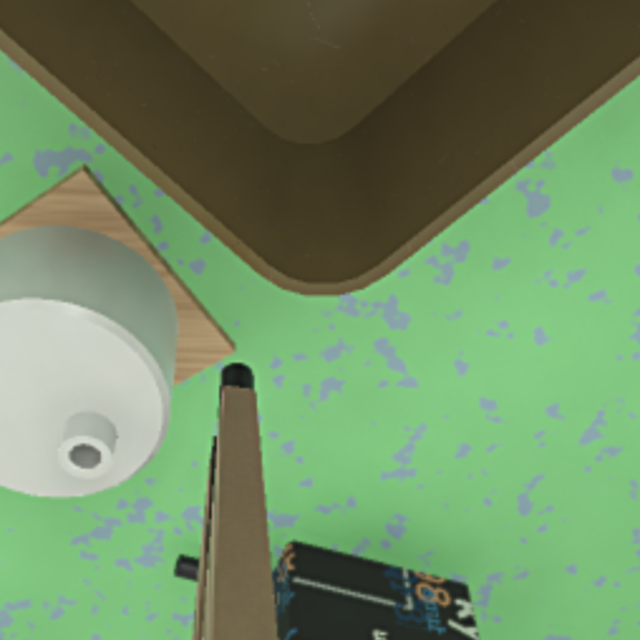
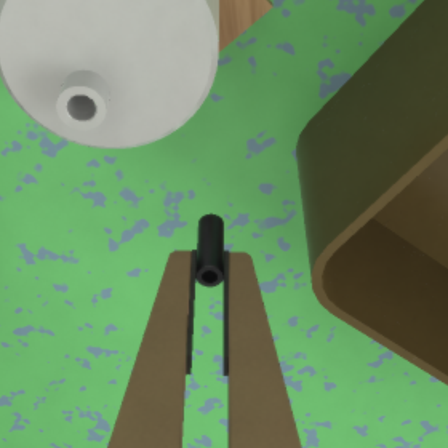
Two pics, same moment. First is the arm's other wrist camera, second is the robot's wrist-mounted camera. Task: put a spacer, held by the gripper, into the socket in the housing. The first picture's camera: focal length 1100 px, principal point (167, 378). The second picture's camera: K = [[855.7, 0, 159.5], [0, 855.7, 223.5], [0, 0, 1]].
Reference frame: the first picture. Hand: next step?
Shift the spacer 28.4 mm to the left and 30.5 mm further from the camera. Then guide it straight in.
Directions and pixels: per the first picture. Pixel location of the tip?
(237, 376)
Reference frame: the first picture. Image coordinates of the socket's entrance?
(85, 457)
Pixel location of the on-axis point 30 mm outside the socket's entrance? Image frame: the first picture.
(65, 559)
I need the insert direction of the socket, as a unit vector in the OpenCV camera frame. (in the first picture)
[0.06, -0.59, 0.81]
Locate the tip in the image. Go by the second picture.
(211, 224)
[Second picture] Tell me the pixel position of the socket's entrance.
(81, 108)
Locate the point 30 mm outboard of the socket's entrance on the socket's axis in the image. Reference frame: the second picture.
(61, 178)
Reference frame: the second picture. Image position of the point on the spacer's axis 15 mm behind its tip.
(210, 262)
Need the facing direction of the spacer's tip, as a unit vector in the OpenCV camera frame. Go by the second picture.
[0.06, -0.59, 0.81]
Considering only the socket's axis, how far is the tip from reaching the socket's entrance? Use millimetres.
6.8 mm
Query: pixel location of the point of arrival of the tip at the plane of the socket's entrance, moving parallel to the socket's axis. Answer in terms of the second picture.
(211, 208)
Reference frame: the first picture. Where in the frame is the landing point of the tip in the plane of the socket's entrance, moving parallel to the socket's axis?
(237, 355)
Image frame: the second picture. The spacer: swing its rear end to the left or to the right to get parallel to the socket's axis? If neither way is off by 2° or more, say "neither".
neither
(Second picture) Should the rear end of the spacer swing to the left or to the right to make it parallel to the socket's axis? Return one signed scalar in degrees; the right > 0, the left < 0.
0
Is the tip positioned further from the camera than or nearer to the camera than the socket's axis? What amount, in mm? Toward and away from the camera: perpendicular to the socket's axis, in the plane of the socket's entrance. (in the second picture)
23.1 mm further
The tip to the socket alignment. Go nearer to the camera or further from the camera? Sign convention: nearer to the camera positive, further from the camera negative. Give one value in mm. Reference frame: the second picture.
23.1
